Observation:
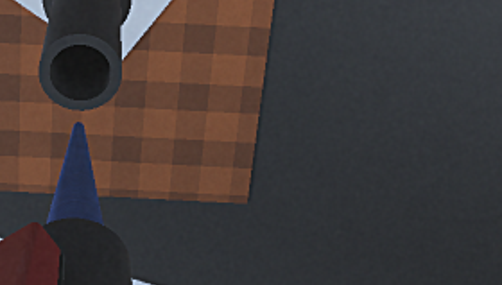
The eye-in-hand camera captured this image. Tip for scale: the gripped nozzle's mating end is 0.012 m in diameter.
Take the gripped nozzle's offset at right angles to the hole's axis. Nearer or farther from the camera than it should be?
farther

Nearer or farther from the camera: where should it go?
nearer

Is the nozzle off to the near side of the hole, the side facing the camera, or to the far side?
far

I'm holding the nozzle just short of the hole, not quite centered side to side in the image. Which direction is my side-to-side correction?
Leftward.

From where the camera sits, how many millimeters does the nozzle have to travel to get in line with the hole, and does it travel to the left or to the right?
1 mm, to the left
